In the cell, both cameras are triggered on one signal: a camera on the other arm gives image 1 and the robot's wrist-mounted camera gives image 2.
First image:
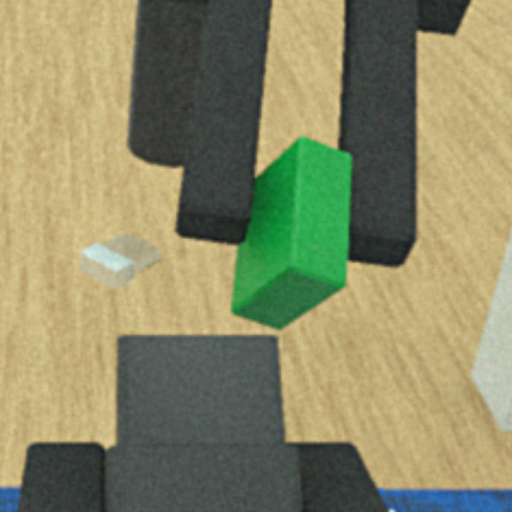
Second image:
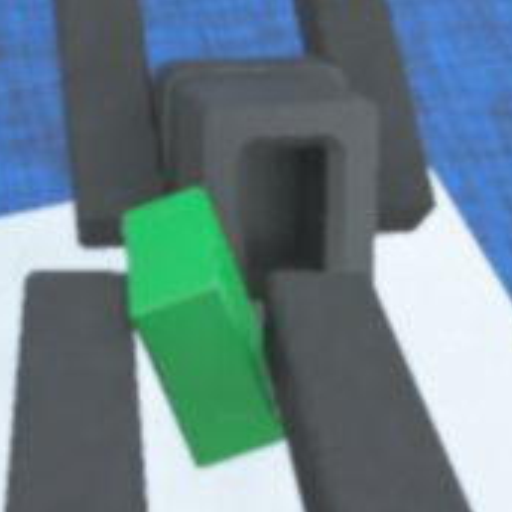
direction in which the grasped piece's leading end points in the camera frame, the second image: [0.02, -0.25, 0.97]
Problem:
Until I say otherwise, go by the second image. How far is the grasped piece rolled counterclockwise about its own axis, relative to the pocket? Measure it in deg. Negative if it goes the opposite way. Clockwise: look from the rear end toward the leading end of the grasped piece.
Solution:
22
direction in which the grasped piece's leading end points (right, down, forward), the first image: [-0.16, 0.84, -0.51]
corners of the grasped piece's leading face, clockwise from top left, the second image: (127, 215), (197, 189), (252, 323), (183, 347)
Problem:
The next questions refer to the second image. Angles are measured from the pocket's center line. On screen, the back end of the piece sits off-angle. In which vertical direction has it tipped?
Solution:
Down
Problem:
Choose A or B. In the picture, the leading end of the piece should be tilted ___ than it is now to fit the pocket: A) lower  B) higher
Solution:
A
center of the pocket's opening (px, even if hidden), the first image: (190, 367)
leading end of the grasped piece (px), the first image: (285, 302)
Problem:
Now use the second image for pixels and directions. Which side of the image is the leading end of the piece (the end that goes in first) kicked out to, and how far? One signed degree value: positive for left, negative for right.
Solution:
-9°
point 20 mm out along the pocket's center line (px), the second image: (344, 281)
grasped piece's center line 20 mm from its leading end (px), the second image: (205, 356)
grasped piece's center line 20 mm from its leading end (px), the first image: (293, 193)
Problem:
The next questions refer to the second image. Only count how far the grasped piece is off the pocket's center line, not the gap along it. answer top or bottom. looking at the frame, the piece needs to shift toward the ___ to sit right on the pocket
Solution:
top
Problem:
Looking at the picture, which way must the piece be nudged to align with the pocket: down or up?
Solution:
Up
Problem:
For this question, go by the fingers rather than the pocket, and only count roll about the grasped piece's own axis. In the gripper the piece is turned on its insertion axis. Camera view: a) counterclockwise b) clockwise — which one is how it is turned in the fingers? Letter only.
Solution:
a
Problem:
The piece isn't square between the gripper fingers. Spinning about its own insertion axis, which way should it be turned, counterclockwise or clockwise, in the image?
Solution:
clockwise
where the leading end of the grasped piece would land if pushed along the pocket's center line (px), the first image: (290, 369)
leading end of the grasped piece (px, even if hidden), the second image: (190, 269)
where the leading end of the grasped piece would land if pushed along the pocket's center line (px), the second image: (170, 241)
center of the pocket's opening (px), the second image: (290, 228)
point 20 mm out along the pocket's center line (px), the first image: (185, 243)
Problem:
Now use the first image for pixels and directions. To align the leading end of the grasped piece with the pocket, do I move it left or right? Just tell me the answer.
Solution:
left
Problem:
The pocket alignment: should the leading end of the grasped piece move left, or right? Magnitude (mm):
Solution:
left, 14.9 mm
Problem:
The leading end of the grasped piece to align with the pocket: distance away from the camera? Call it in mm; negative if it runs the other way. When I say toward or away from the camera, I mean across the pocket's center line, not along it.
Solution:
-3.0
